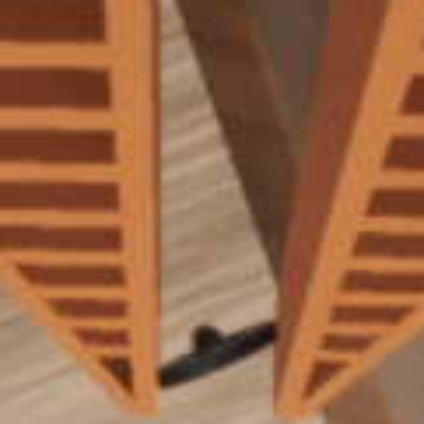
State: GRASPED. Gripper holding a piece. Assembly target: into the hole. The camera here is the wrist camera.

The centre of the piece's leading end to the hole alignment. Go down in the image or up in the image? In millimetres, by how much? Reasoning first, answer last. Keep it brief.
Tip at [211, 342], hole at [205, 339]
Gap along the axis ≈ 21.5 mm
Pushed straight in, it lands at [209, 323]
Its miss has a component of 16.0 px up in the image
Scale that way ≈ 6.43 px/mm
Offset = 16.0 / 6.43 = 2.5 mm
Final answer: 2.5 mm down

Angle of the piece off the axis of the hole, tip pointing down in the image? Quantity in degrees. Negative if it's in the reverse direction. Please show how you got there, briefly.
Tip at [211, 342]
20 mm back along its center line: [215, 353]
If it were straight, that would be at [214, 363]
The difference has a component of 9.2 px up in the image
At about 7.81 px/mm, that's 9.2 / 7.81 = 1.2 mm
Its tail end leans asin(1.2 / 20) = 3° that way, so its tip points down in the image
Final answer: 3
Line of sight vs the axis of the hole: 8°
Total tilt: 3°
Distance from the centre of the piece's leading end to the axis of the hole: 2.5 mm
